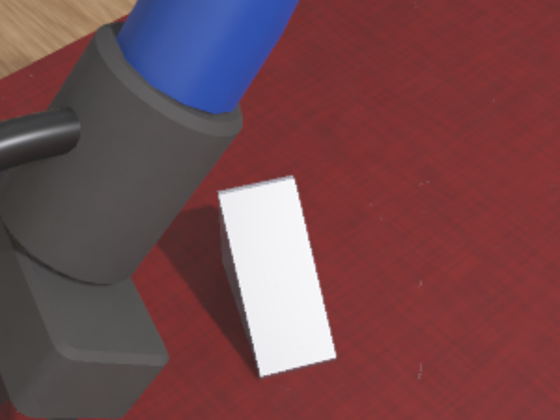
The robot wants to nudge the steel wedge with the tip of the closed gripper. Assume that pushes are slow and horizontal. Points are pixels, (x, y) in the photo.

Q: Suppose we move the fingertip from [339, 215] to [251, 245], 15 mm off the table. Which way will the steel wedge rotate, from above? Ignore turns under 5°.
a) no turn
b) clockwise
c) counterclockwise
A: c
